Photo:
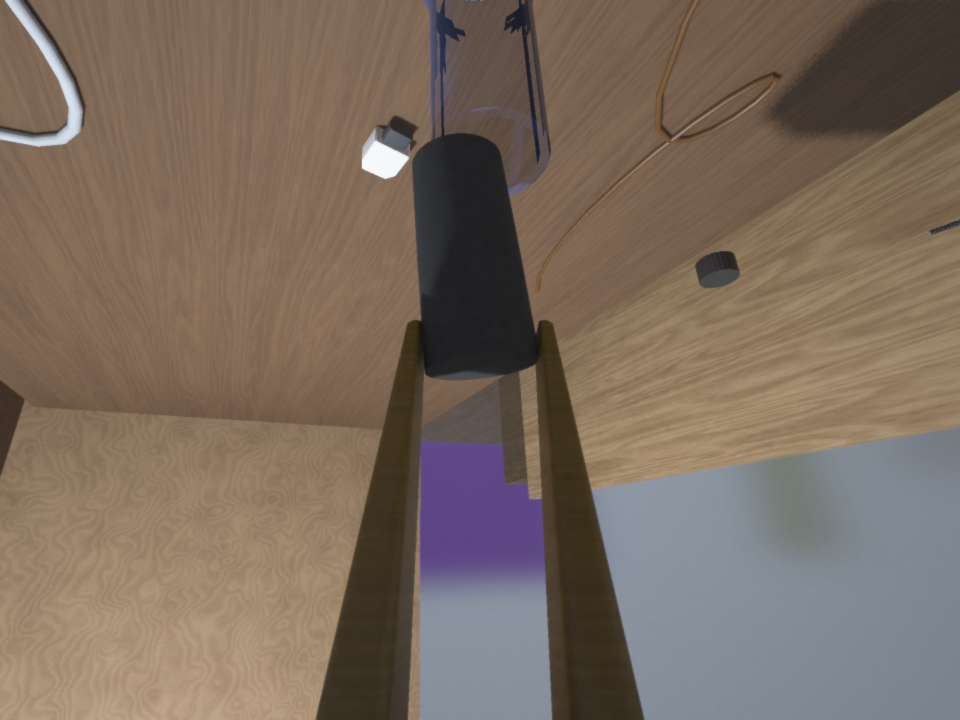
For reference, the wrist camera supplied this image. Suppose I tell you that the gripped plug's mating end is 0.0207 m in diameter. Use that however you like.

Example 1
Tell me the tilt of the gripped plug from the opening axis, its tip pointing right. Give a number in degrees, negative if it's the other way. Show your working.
Tip at (457, 165)
30 mm back along its center line: (473, 297)
If it were straight, that would be at (461, 289)
The difference has a component of 11.7 px right
At about 5.2 px/mm, that's 11.7 / 5.2 = 2.2 mm
Its rear end leans asin(2.2 / 30) = 4° that way, so its tip points left
Answer: -4

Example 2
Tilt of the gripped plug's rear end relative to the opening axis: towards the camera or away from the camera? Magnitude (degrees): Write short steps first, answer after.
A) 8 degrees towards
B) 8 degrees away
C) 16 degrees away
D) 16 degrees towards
If it were straight, the gripped plug would be seen about 46° from end-on
It's seen about 54° from end-on
Its rear end leans 54 - 46 = 8° away from the camera, so its tip points towards the camera
Answer: B

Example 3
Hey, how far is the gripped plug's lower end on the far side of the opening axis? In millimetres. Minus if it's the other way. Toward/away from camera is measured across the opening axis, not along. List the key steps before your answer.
Tip at (457, 165), opening at (490, 158)
Gap along the axis ≈ 3.1 mm
Pushed straight in, it lands at (456, 153)
Its miss has a component of 6.4 px towards the camera
Scale that way ≈ 3.56 px/mm
Offset = 6.4 / 3.56 = 1.8 mm
Answer: -1.8

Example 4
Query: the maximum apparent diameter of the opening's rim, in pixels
98 px

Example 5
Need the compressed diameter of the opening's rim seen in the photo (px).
74 px

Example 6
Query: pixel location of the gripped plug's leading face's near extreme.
(454, 133)

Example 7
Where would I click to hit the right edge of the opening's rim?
(539, 155)

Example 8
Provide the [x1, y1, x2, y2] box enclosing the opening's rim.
[441, 116, 539, 192]

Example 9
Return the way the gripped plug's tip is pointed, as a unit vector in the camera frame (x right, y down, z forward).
[-0.12, -0.97, 0.23]

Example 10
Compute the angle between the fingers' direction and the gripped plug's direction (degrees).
14 degrees

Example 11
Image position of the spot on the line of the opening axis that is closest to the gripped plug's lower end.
(491, 169)
